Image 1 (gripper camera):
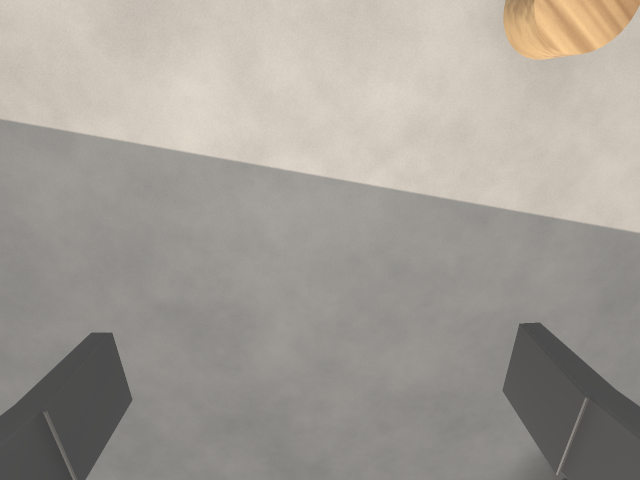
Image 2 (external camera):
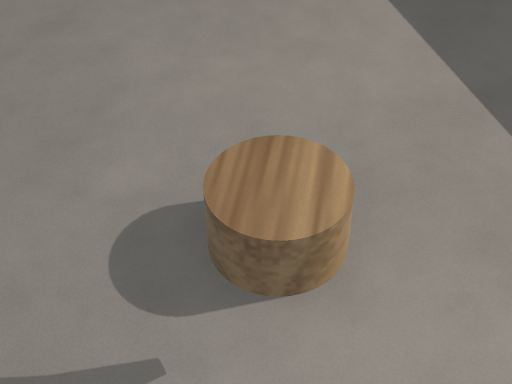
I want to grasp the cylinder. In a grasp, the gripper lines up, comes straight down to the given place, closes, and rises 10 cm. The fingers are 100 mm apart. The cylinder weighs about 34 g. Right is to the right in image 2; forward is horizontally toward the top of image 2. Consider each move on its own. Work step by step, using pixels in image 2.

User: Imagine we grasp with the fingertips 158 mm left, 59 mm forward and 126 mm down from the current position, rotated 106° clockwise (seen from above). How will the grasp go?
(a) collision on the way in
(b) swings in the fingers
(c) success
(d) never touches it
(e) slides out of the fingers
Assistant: Open fingertips: (122, 228) and (405, 176)
Their height above the table: 19 mm
Way in: clear.
The fingers overlap it by 9 mm from their tips.
Width at the pads: 49 mm
Once gripped, the pads press on it head-on.
Weight: about 34 g
Center of mass: (278, 213), 1 mm horizontally from the middle of where it's gripped
The pads can hold that.
Answer: c

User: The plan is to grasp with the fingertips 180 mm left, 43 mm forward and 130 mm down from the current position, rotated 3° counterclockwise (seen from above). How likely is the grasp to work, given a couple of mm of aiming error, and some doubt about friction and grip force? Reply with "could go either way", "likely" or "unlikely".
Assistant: Open fingertips: (137, 159) and (290, 352)
Their height above the table: 16 mm
Way in: clear.
The fingers overlap it by 13 mm from their tips.
They only catch its edge, so the first finger pushes it aside.
Answer: unlikely

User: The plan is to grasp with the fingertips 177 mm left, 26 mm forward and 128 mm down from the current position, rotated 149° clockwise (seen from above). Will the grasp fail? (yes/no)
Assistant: Open fingertips: (82, 225) and (356, 346)
Their height above the table: 18 mm
Way in: clear.
Between the pads: nothing. They close 3 mm to the side of it.
Answer: yes

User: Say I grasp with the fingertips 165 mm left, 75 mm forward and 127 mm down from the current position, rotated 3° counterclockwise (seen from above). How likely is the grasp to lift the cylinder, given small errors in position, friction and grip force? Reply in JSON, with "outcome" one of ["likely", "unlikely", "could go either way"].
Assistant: Open fingertips: (182, 99) and (332, 260)
Their height above the table: 19 mm
Way in: clear.
The fingers overlap it by 10 mm from their tips.
Width at the pads: 49 mm
Once gripped, the pads press on it head-on.
Weight: about 34 g
Center of mass: (278, 213), 1 mm horizontally from the middle of where it's gripped
The pads can hold that.
Answer: {"outcome": "likely"}
